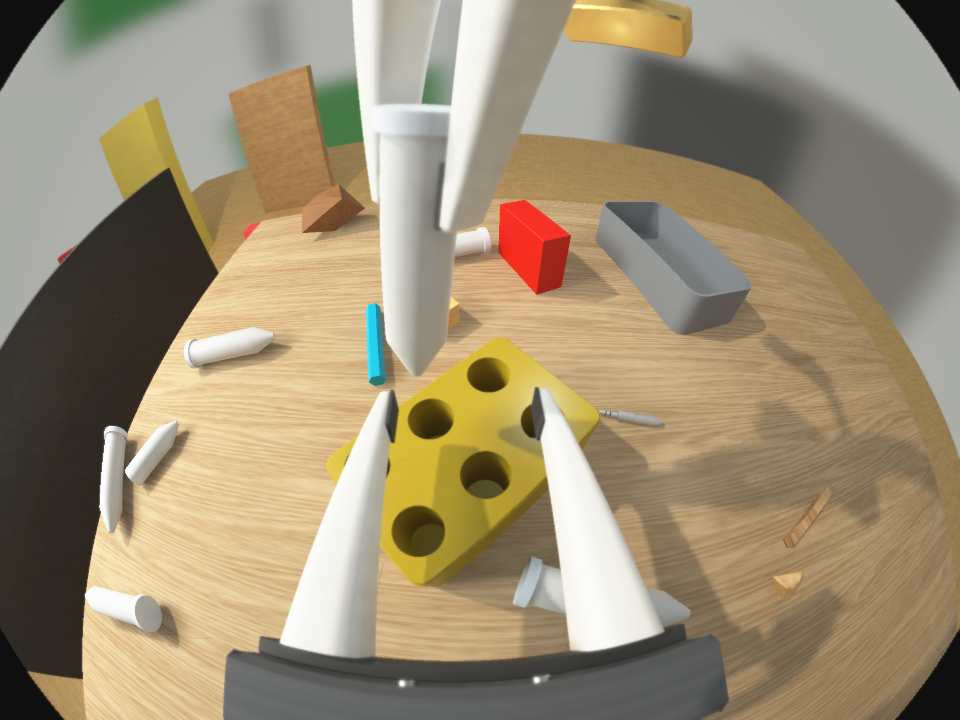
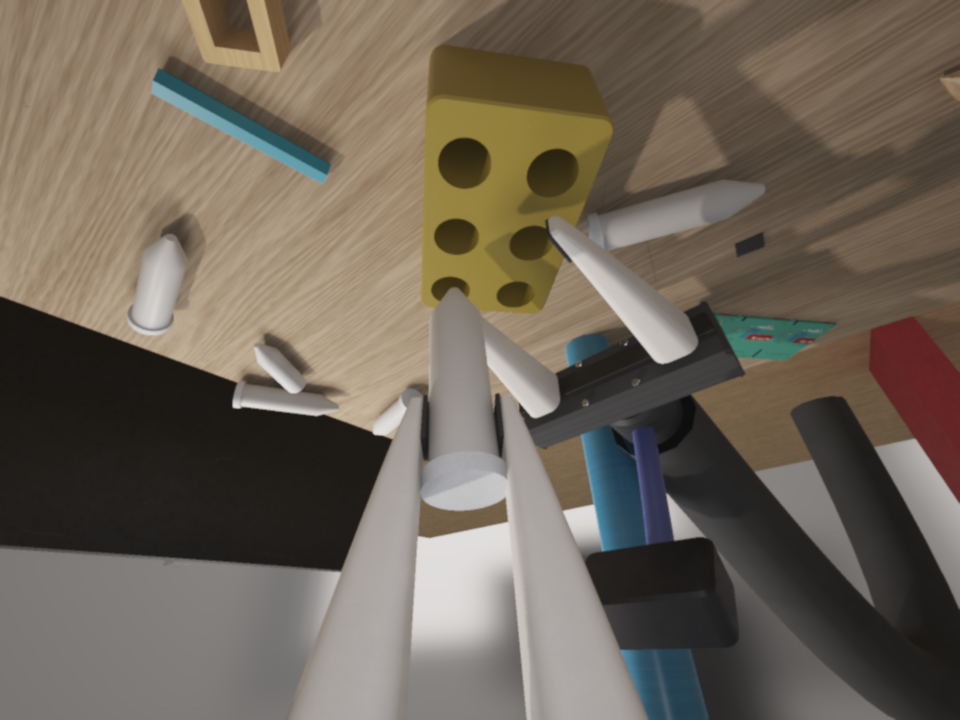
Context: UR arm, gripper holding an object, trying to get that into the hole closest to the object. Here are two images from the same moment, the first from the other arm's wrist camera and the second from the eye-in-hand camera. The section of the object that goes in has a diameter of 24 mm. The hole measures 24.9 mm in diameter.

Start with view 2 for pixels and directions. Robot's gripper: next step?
Tilt the object's rear end 10° away from the viewer, pivoting on its leading end. Shift the object 1.4 mm to the right. Then guide it straight in.
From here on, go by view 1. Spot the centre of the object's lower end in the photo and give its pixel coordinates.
(416, 371)
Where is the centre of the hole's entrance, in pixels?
(430, 418)
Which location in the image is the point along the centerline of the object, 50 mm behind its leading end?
(417, 271)
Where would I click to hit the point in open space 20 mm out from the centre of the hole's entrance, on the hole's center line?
(425, 398)
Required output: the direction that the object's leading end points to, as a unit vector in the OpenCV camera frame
[-0.13, 0.69, 0.71]
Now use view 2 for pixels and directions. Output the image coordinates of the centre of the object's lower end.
(454, 292)
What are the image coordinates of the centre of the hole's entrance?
(456, 237)
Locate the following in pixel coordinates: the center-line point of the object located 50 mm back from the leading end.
(458, 367)
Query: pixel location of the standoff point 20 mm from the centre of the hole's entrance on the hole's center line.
(456, 263)
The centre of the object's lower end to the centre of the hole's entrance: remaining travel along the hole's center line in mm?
40.5 mm
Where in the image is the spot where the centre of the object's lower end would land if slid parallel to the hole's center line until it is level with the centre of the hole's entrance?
(454, 237)
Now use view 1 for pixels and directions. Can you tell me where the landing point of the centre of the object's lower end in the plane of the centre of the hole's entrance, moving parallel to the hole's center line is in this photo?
(428, 416)
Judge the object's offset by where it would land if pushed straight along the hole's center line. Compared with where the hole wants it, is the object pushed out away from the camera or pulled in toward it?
Pushed out
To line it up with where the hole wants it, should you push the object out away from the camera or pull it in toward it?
Pull in
